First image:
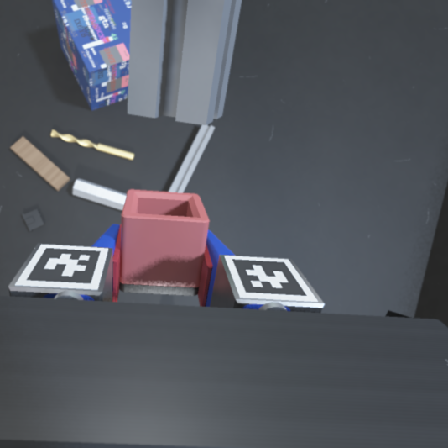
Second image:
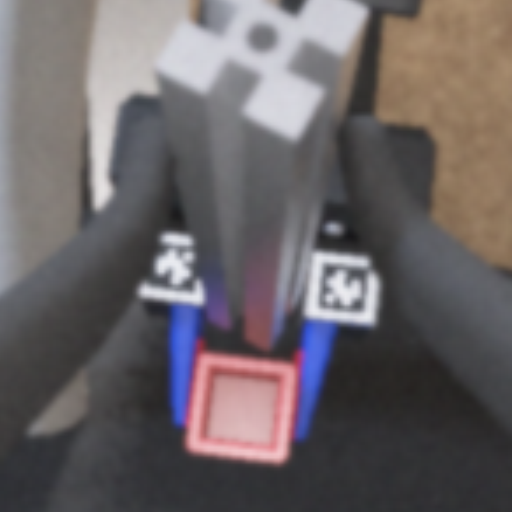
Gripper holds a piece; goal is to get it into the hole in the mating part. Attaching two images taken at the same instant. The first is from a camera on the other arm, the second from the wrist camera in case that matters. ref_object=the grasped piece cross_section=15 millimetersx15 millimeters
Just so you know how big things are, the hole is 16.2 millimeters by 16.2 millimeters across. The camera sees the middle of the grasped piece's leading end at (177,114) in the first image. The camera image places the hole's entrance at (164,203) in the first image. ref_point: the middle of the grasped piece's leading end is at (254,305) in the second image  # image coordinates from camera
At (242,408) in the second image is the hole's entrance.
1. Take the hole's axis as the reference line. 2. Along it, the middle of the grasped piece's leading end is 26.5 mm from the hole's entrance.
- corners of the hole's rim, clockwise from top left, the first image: (138,193), (188,196), (194,215), (135,211)
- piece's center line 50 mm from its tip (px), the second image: (256,253)
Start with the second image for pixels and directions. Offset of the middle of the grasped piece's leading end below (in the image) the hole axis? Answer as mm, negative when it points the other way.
-22
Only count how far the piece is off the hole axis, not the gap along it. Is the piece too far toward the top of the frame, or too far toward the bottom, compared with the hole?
Too far toward the top
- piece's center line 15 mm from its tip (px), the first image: (187,25)
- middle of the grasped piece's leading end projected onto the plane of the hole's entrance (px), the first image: (166,235)
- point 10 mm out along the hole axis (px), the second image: (241,407)
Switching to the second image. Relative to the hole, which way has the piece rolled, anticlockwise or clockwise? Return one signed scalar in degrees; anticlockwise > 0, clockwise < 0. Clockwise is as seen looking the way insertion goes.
-21
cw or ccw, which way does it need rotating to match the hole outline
ccw
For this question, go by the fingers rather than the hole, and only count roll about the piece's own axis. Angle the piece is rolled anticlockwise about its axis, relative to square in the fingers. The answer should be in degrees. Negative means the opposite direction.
-29
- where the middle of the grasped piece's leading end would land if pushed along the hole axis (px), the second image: (254,317)
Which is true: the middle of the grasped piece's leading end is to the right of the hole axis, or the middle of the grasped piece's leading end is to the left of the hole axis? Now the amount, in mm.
right, 3 mm
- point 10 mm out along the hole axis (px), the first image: (167,170)
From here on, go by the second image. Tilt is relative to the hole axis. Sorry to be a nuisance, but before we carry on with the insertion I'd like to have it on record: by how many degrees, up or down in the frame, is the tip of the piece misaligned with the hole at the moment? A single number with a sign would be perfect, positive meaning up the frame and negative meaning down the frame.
-4°
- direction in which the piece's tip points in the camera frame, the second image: [0.00, 0.34, 0.94]
